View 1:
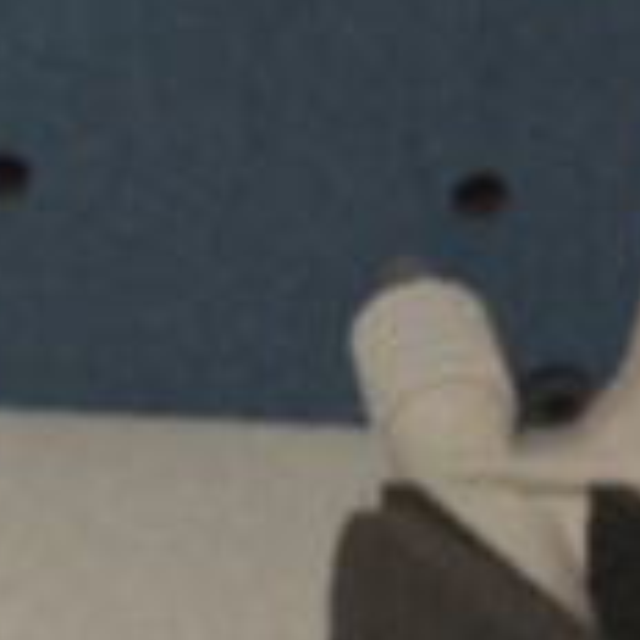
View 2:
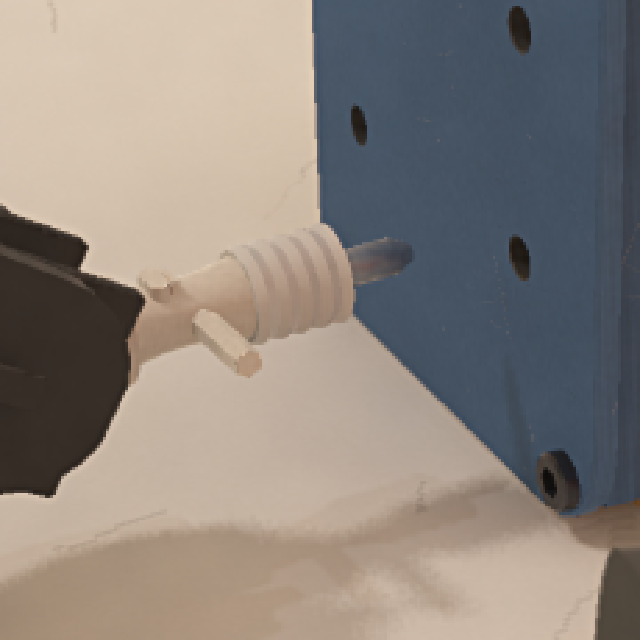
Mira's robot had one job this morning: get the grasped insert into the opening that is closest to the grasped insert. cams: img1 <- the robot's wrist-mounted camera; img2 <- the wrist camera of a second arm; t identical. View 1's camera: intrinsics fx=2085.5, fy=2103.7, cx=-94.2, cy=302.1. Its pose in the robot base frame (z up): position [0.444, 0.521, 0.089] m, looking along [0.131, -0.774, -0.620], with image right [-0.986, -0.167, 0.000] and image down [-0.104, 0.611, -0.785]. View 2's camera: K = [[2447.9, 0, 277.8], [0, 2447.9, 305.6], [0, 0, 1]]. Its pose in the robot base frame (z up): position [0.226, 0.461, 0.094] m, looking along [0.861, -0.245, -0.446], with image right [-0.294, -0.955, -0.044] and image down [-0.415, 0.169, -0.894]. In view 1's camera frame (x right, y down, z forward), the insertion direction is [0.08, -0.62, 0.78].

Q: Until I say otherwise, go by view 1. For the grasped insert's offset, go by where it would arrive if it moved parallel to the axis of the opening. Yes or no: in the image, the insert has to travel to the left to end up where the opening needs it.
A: No

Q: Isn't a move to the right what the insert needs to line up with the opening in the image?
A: Yes

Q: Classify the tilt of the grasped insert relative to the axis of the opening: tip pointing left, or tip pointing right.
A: Left

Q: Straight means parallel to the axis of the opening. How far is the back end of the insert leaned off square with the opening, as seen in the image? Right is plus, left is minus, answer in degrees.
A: 4°

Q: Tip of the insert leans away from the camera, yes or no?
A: No

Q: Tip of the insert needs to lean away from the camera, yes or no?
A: Yes

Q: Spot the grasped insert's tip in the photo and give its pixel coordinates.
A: (397,262)

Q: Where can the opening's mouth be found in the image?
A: (479,196)

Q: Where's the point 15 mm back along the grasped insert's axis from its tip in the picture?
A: (437,393)

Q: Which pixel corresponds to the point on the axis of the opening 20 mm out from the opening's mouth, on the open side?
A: (518,360)

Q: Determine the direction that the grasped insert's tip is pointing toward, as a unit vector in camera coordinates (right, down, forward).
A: [0.00, -0.62, 0.78]

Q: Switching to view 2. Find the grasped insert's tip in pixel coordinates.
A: (408,251)

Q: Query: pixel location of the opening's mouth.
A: (519,257)

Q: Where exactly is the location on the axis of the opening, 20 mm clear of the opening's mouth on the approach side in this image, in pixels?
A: (326,301)

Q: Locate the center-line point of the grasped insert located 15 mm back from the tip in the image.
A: (269,288)

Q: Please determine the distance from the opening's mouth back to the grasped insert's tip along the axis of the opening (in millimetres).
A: 8 mm

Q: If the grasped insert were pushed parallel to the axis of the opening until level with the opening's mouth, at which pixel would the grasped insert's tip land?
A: (485,235)

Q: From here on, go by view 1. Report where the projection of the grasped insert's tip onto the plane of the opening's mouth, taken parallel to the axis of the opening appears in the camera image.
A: (386,198)

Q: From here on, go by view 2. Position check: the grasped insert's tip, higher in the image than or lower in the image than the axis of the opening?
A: Higher

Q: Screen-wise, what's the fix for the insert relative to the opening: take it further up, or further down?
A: Take it further down on the screen.
